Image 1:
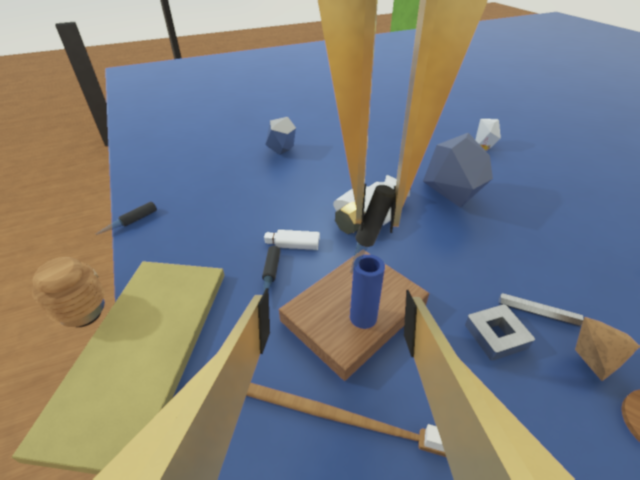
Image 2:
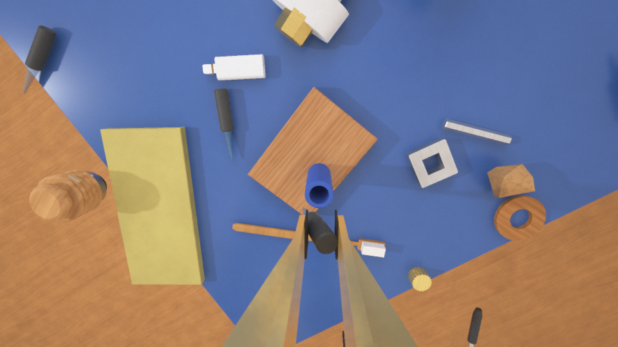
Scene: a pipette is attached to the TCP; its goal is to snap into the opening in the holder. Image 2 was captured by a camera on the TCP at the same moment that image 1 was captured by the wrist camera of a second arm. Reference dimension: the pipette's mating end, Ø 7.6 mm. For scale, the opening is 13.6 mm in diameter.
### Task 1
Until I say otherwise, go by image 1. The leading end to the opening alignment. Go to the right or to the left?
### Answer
right
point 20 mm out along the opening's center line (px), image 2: (319, 205)
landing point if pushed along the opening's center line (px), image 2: (303, 207)
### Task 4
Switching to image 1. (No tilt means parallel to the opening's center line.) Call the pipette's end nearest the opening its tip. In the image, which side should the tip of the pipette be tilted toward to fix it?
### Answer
Right
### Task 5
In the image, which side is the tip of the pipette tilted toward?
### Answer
Left
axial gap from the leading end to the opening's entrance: 1.3 mm
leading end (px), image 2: (303, 208)
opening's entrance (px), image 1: (369, 264)
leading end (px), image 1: (351, 272)
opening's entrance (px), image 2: (319, 194)
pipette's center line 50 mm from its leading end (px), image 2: (321, 235)
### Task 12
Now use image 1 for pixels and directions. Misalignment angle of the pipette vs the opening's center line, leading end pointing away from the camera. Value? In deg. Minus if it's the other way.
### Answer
-5
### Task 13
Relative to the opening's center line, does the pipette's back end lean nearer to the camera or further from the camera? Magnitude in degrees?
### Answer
further, 5 degrees
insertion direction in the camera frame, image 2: [0.03, -0.26, 0.97]
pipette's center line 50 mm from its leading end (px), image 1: (378, 207)
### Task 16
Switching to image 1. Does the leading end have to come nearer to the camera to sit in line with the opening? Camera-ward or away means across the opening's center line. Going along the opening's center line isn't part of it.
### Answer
no
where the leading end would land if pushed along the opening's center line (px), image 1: (351, 274)
